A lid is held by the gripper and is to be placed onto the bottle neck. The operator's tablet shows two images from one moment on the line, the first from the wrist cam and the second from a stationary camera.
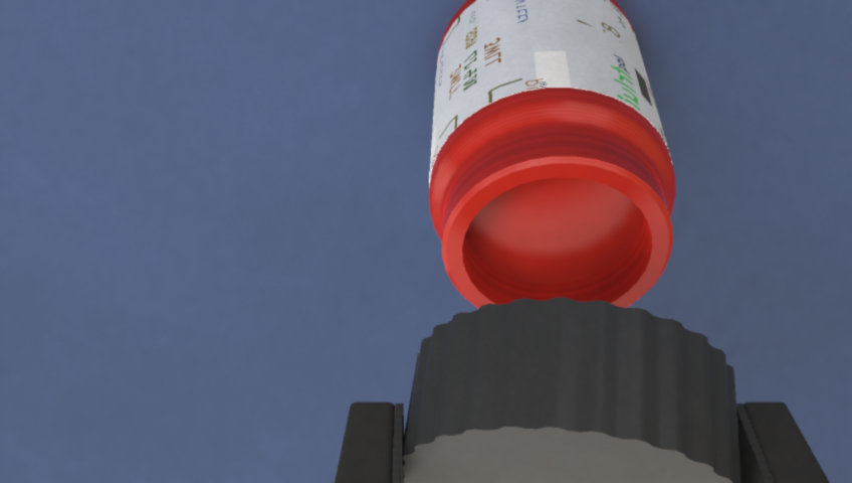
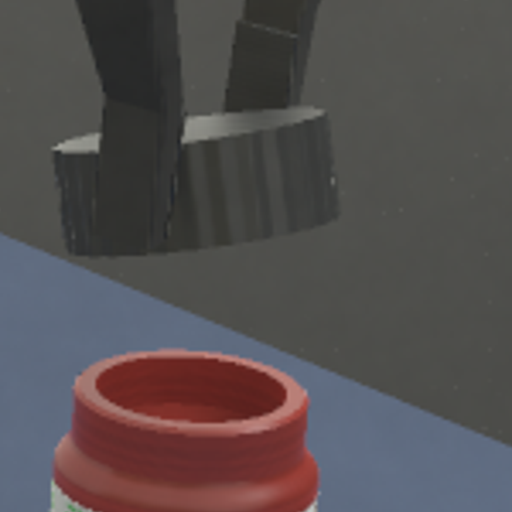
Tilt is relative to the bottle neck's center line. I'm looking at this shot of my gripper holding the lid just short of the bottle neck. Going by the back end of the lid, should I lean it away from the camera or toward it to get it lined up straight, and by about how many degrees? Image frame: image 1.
Toward the camera, 13°
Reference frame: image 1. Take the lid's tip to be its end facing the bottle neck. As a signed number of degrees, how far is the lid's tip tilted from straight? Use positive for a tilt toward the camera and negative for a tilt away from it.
+13°
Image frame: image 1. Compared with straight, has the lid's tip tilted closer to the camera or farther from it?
Closer to the camera.
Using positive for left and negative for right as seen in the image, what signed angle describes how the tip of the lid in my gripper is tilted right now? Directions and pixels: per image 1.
-8°
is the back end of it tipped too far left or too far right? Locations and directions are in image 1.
left
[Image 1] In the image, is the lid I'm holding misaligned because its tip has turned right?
Yes
